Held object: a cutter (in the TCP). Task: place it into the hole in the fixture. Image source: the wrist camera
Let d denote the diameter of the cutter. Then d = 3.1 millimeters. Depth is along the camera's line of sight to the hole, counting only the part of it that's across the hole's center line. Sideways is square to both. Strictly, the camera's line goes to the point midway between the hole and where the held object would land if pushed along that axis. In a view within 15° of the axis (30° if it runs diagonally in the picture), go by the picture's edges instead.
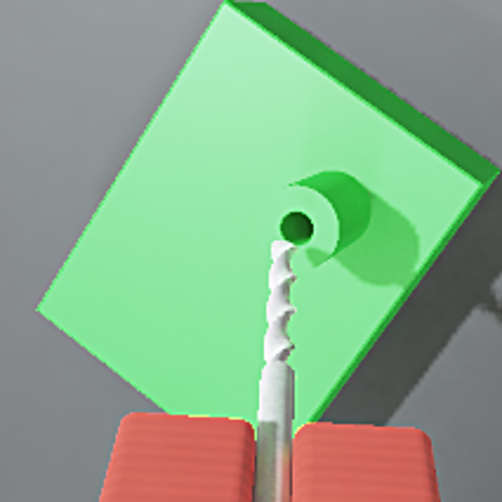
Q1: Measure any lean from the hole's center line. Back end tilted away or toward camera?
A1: toward
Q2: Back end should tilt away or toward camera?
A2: away
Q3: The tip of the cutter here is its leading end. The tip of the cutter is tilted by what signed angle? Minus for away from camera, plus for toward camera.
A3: -7°
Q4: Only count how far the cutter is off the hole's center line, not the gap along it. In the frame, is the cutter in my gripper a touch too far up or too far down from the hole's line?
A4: down
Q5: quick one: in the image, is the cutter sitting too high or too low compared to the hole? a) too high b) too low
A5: b
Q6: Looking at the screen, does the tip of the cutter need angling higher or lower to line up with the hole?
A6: Lower
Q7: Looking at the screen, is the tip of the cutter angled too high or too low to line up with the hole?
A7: Too high
